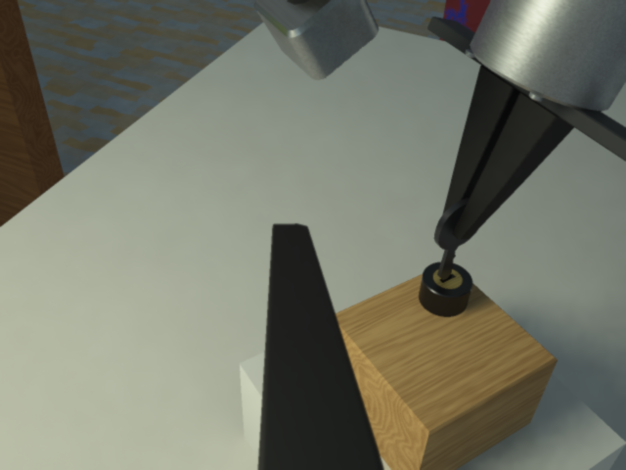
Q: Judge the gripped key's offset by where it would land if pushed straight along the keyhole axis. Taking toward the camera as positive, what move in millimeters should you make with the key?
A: -2.2 mm

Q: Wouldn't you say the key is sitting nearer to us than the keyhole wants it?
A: Yes

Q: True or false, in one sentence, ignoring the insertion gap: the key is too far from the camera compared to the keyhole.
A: False, it is not too far from the camera.

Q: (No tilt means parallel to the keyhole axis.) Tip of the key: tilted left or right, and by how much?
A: Left by 3°

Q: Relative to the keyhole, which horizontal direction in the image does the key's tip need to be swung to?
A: Right

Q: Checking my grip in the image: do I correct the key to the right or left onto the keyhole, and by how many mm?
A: Right, 1.9 mm
